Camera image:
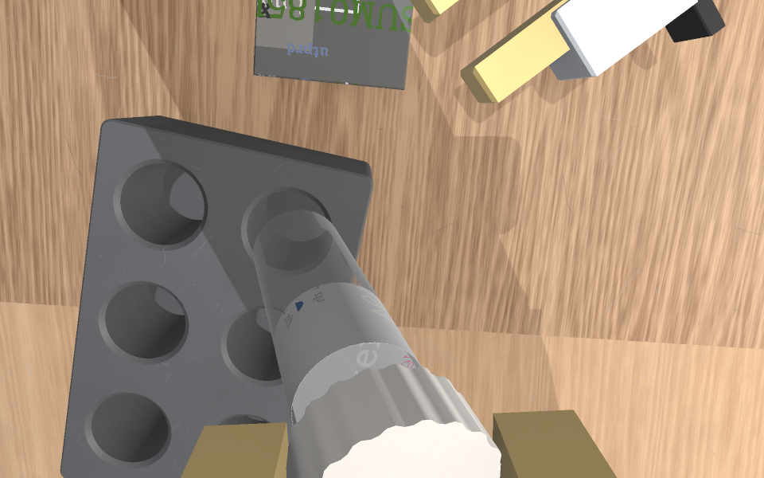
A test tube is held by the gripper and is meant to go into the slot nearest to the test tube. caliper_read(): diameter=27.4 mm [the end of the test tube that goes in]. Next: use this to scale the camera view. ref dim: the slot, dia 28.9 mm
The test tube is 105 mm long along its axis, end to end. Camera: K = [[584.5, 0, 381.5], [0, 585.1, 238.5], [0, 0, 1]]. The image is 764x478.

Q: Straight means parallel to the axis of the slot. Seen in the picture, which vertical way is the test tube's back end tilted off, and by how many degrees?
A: Down, 9°
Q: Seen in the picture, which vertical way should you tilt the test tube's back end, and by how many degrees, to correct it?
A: Up, 9°
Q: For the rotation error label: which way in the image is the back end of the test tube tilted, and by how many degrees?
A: Right, 15°
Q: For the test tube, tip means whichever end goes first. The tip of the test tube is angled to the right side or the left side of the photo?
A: It is angled to the left side.
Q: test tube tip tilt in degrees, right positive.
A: -15
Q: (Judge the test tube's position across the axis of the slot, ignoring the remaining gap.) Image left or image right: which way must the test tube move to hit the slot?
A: Image left
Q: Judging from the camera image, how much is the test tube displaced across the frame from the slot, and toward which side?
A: 6.0 mm toward the right
